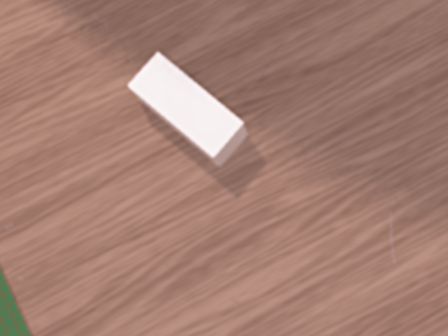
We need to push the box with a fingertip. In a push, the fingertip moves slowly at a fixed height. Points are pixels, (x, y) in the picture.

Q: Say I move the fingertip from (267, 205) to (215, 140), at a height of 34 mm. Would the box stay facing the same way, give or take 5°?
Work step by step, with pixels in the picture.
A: In the picture, it goes mostly up.
The center of mass is at (189, 110). Projected to the push's height, it's at (186, 106).
The push's line passes through the center of mass.
Pushing up, through the center of mass, slides it with almost no turn.
Answer: Yes.
